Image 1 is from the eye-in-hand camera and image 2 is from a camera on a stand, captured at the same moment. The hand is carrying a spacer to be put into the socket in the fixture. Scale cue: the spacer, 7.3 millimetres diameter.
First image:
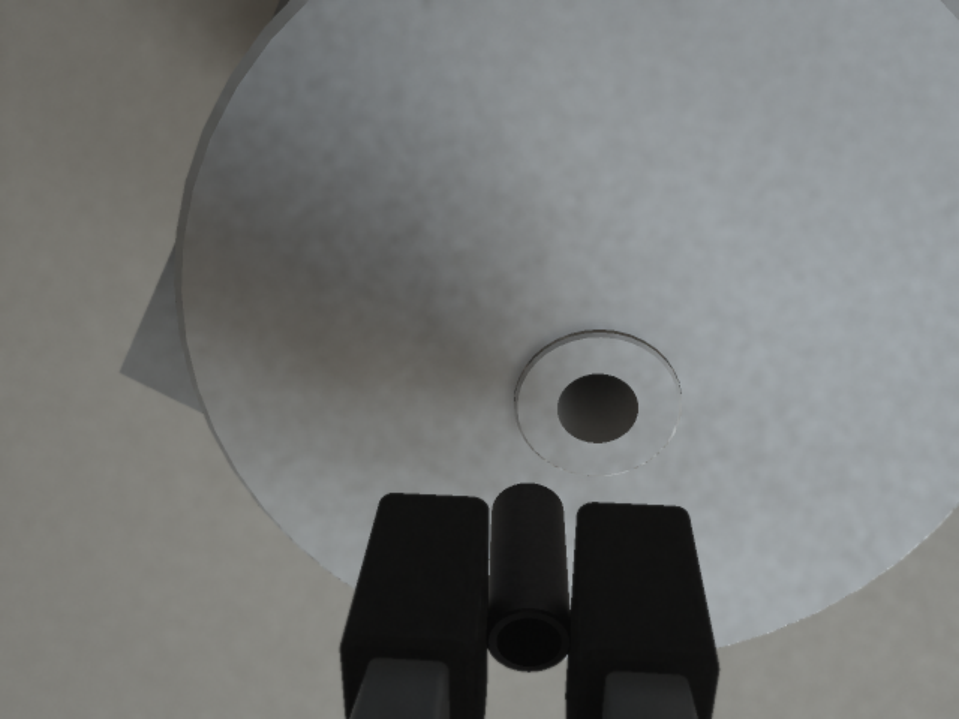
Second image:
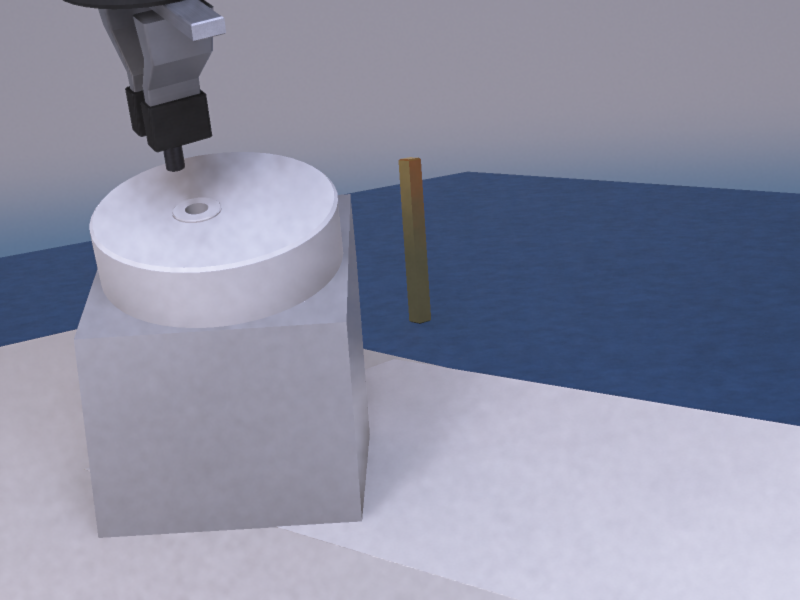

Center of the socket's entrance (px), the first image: (597, 409)
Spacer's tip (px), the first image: (527, 512)
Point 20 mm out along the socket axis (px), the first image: (605, 516)
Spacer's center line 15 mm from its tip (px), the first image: (528, 616)
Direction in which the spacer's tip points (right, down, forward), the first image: [0.04, -0.47, 0.88]
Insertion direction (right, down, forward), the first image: [0.07, -0.47, 0.88]
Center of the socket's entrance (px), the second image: (196, 208)
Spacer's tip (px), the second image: (175, 167)
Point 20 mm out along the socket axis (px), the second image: (188, 162)
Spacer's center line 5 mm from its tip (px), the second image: (173, 155)
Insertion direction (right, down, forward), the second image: [0.07, 0.84, 0.53]
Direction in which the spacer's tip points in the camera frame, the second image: [0.05, 0.83, 0.56]
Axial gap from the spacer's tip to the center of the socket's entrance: 15.8 mm
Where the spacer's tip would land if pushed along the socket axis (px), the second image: (181, 203)
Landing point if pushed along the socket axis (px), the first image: (531, 429)
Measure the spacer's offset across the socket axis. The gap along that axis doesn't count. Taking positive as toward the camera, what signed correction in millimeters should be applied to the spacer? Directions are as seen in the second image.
+6.1 mm
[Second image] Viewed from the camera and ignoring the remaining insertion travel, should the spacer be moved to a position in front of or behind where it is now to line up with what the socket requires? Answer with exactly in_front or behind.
in_front
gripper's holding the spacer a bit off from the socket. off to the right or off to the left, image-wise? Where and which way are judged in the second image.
to the left
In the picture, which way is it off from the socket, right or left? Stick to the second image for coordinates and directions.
left
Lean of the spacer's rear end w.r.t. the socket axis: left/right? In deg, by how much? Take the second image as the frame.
Right, 0.4°
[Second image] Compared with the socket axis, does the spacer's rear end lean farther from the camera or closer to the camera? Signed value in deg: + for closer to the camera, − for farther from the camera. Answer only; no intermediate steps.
1.9
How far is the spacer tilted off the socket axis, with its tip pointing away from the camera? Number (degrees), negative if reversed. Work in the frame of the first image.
-0.3
